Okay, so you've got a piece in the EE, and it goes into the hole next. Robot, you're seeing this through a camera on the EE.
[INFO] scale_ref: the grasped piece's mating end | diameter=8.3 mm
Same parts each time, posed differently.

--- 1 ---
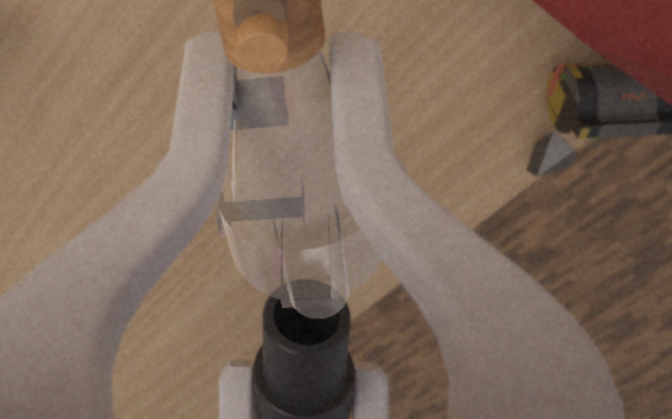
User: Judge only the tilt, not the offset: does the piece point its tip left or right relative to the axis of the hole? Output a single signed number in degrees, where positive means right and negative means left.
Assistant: 8
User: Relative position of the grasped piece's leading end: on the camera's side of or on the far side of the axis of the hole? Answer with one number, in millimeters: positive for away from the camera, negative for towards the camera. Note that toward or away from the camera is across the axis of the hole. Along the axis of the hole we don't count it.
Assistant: 1.0
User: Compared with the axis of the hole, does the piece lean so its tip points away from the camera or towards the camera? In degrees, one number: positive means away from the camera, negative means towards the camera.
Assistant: 2
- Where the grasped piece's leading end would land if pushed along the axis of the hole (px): (318, 309)

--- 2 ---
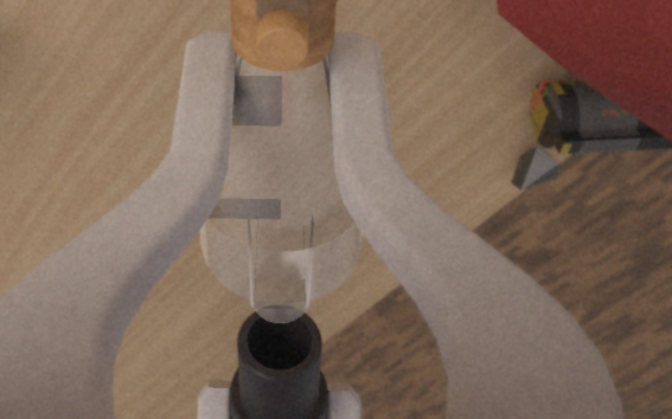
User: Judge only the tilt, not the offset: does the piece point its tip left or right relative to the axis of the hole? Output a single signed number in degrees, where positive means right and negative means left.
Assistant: 0
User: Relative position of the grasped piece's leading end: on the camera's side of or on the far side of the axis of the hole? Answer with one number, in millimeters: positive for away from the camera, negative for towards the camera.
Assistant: 0.0
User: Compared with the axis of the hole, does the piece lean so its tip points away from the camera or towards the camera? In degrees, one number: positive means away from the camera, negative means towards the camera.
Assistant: 0
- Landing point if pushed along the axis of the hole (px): (279, 340)

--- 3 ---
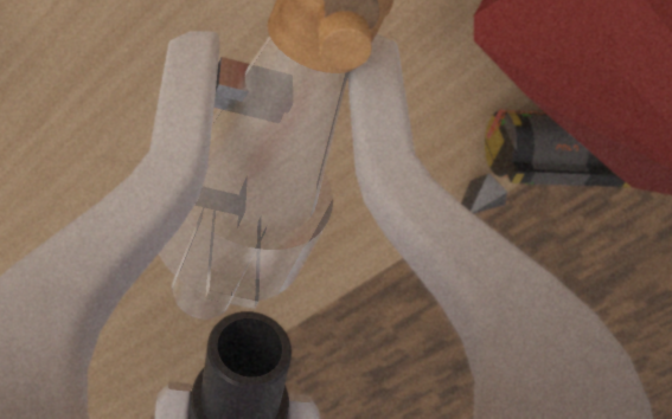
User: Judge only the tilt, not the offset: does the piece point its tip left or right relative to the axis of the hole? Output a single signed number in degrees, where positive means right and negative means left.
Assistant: -11
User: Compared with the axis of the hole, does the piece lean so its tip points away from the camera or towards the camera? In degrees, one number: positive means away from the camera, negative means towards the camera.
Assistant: -2
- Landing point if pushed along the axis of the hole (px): (195, 341)

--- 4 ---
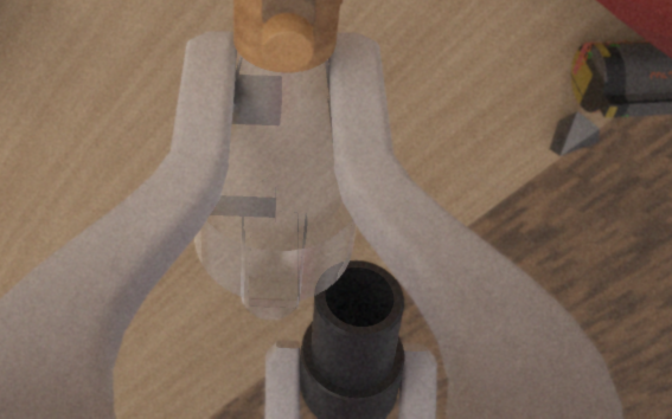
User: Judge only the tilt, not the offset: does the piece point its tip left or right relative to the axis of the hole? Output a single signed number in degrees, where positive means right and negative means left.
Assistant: -2
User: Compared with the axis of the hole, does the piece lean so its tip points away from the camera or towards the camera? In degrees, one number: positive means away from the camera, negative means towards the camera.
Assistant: -1
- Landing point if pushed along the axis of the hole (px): (270, 295)

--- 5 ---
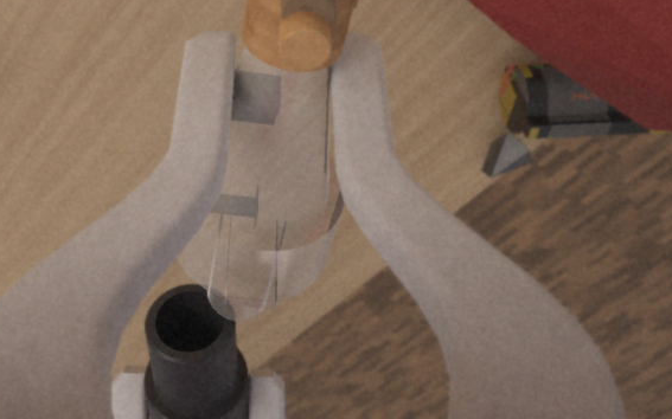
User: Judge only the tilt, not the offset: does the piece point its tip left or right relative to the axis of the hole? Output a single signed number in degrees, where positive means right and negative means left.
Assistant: -9
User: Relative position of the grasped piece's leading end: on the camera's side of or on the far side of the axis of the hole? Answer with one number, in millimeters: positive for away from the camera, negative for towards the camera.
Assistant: 2.1
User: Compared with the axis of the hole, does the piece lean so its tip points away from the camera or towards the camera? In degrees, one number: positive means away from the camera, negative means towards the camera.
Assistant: 1
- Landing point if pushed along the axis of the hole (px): (237, 302)

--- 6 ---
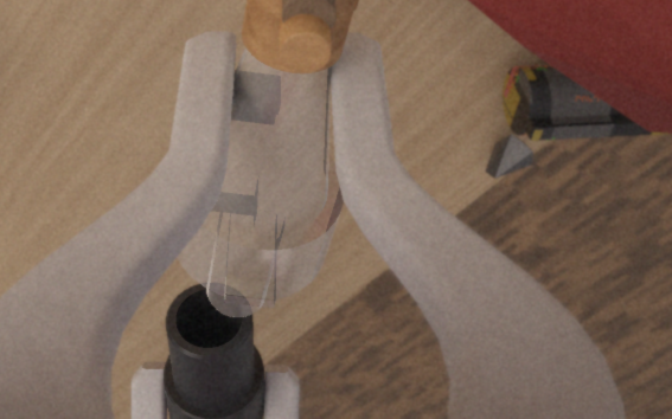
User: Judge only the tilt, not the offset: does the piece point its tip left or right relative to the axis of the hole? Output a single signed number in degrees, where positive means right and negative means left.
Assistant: -9
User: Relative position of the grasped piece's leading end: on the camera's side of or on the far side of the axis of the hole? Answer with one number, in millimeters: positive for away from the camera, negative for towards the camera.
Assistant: 0.5
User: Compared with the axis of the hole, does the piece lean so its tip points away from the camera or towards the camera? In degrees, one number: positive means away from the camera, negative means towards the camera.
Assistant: 2
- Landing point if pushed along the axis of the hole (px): (237, 312)

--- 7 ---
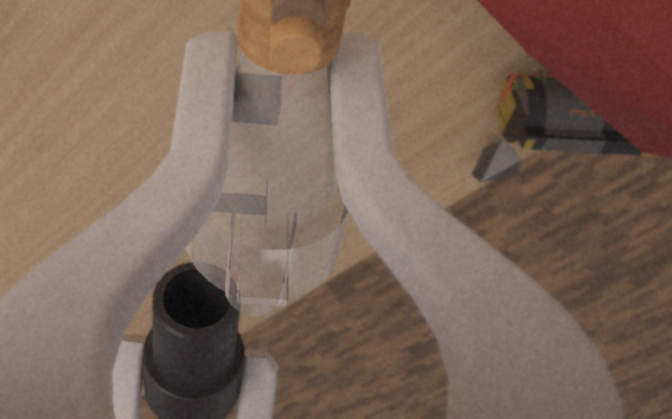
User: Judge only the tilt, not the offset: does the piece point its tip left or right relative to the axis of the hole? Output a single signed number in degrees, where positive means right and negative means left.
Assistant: 0
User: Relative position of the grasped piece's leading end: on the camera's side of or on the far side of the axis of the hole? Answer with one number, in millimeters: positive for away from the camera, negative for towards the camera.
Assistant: 0.8
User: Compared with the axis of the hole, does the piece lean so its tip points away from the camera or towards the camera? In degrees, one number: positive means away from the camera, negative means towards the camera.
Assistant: 0
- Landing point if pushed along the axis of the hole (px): (253, 298)
